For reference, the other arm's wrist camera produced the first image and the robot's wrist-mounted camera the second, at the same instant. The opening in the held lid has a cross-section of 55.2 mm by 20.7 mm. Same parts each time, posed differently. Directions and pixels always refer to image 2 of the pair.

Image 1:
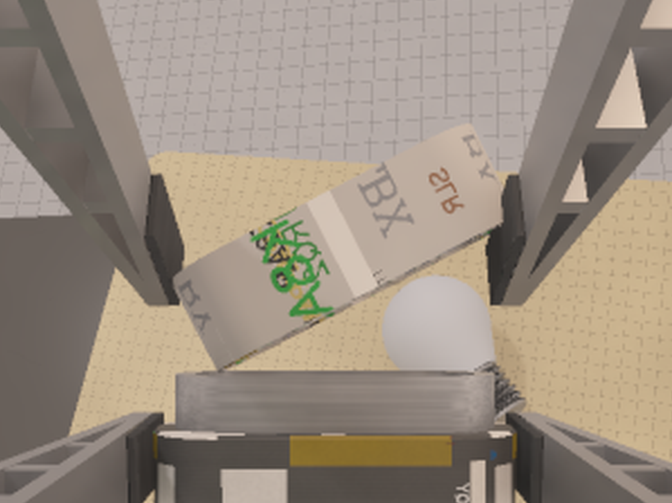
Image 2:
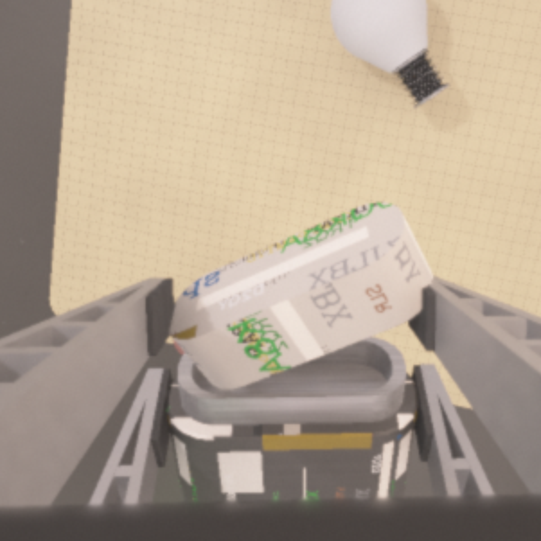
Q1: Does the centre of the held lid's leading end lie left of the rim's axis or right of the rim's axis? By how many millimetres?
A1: Right, 5 mm
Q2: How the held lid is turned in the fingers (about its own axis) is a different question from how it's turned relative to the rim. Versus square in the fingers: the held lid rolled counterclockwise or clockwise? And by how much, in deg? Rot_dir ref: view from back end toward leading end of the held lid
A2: 0°
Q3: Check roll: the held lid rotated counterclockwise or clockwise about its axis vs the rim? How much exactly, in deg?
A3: 0°
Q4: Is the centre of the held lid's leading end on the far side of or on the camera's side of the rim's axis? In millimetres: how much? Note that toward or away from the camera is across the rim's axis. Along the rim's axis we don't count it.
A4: 0 mm
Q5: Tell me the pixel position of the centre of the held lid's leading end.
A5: (315, 323)
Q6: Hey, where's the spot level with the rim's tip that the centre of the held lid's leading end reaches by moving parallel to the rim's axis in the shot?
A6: (315, 364)
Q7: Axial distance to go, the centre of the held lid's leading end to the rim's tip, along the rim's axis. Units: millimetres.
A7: 13 mm

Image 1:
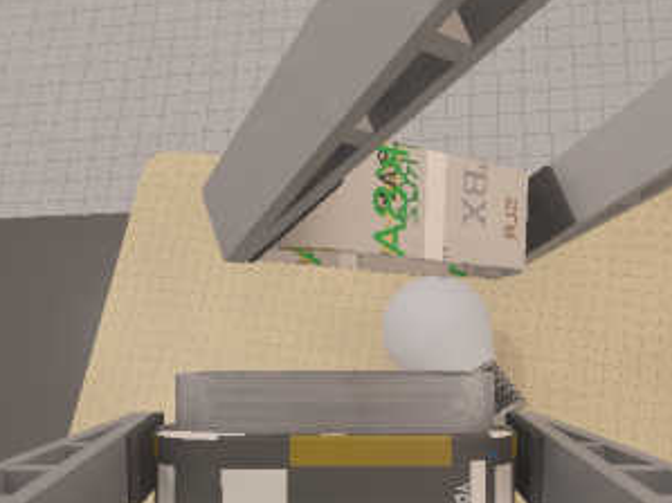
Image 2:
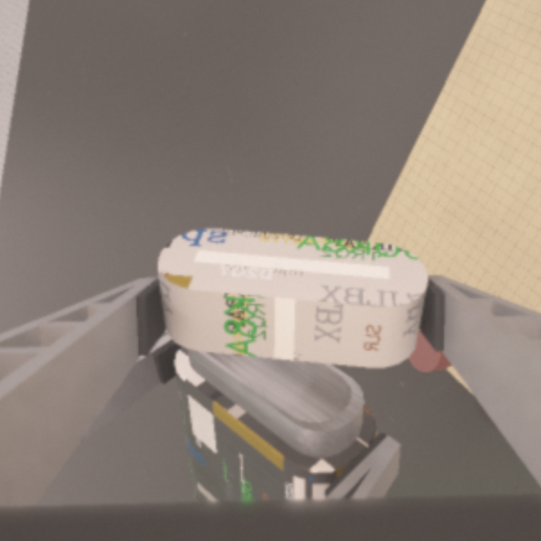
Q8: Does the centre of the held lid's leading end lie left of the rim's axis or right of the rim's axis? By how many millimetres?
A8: Right, 5 mm
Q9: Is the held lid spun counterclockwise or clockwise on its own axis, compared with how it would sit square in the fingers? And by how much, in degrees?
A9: Clockwise, 7°
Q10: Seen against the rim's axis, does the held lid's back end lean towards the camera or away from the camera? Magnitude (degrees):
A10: Towards, 1°
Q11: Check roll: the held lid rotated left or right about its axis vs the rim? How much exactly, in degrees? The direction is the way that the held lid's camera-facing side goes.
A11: Right, 37°
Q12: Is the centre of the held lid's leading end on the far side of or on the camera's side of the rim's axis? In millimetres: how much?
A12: Camera's side, 7 mm
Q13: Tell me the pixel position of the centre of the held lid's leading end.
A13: (291, 325)
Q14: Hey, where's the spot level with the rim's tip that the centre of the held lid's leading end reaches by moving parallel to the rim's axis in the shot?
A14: (291, 382)
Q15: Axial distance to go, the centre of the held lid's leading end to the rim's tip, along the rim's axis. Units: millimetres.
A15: 18 mm

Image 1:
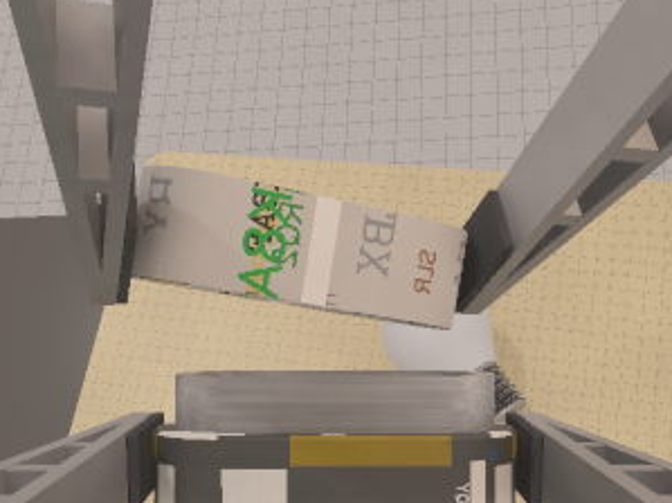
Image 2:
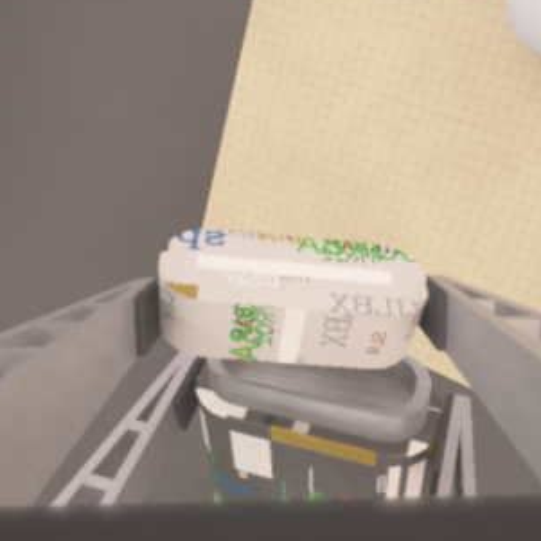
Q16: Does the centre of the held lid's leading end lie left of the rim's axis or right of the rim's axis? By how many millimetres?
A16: Left, 7 mm
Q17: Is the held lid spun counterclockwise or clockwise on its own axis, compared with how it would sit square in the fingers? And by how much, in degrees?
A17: 0°
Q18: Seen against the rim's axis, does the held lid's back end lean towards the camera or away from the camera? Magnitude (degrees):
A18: Towards, 3°
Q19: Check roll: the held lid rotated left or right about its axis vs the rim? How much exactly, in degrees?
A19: Right, 19°
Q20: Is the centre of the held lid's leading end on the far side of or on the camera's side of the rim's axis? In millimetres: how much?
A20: Far side, 2 mm
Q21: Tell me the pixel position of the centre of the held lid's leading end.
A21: (287, 325)
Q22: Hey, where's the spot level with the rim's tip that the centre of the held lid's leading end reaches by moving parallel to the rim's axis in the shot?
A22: (288, 360)
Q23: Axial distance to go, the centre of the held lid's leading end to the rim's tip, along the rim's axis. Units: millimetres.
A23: 12 mm

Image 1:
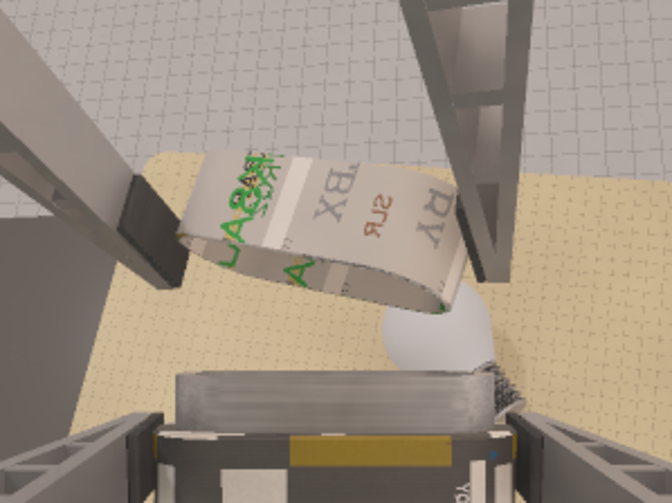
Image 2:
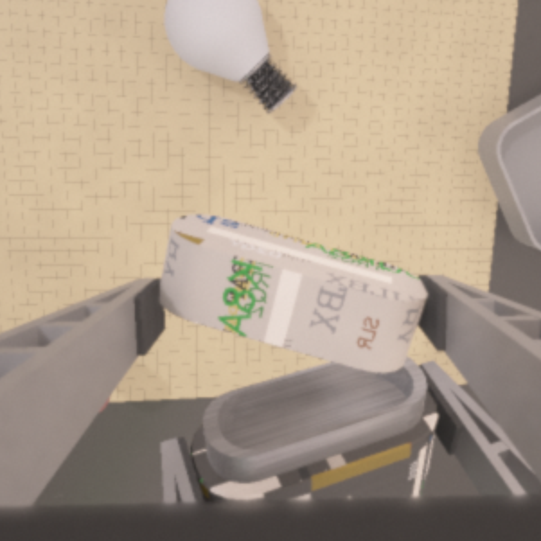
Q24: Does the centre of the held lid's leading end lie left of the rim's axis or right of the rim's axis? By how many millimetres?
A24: Left, 8 mm
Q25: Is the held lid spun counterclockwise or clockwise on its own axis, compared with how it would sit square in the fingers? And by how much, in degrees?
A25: Clockwise, 9°
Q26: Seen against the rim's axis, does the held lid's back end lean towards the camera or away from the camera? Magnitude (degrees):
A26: Away, 16°
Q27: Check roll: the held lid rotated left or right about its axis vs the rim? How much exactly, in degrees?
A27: Left, 31°
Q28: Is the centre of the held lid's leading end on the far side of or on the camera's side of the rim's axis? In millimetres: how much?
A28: Far side, 6 mm
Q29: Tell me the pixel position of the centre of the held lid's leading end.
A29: (282, 324)
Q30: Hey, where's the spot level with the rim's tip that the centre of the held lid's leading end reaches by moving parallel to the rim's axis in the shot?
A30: (283, 379)
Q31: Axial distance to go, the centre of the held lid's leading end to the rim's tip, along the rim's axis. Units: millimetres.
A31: 18 mm

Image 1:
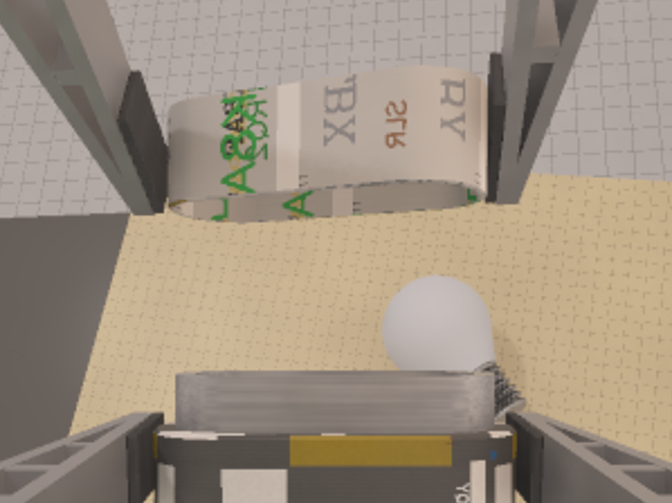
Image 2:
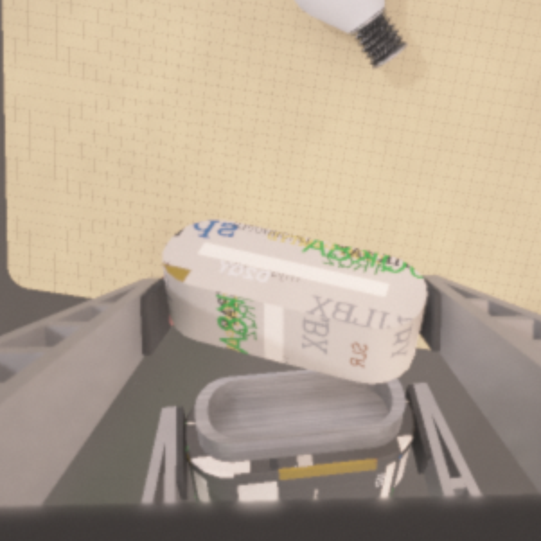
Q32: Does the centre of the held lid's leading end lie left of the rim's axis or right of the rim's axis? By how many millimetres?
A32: Left, 3 mm
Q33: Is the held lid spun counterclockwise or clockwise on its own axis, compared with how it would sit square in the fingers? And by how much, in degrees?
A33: Clockwise, 18°
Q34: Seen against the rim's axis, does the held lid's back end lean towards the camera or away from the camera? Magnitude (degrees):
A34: Away, 3°
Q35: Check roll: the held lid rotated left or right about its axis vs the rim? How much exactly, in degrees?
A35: Left, 24°
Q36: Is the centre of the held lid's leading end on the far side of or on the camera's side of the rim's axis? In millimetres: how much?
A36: Far side, 1 mm
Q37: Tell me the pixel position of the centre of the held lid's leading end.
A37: (291, 325)
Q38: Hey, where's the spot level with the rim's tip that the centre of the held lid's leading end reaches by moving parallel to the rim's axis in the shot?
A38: (290, 398)
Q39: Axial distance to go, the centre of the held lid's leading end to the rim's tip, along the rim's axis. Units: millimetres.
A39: 29 mm
